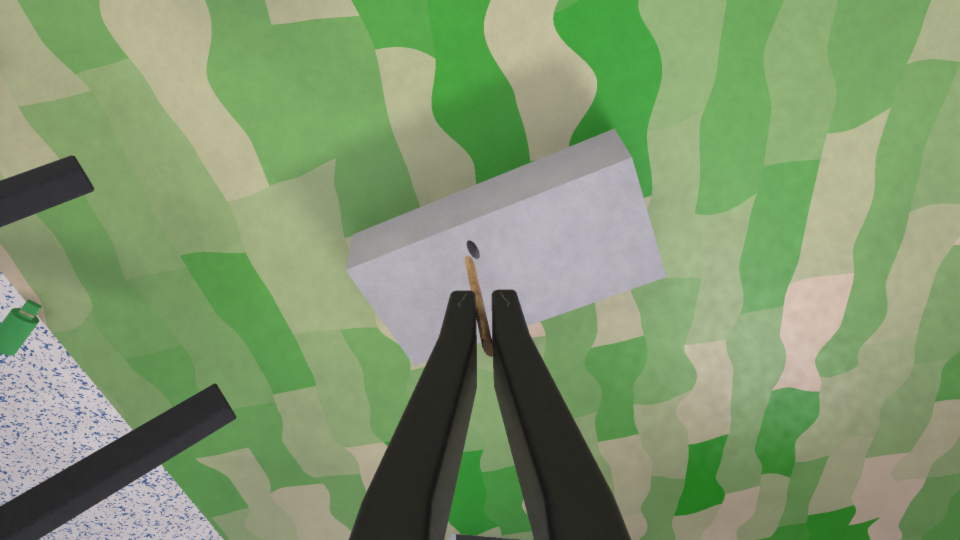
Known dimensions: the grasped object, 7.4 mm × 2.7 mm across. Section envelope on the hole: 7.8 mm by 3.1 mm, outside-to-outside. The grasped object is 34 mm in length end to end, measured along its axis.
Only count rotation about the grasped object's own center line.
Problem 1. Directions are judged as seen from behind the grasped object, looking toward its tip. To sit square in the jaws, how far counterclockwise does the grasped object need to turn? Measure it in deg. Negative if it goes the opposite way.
-14

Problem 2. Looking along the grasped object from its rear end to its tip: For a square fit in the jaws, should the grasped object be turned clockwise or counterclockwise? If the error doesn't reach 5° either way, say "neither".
clockwise

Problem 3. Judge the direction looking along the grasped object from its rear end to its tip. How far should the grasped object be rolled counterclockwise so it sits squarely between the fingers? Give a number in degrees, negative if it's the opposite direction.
-14
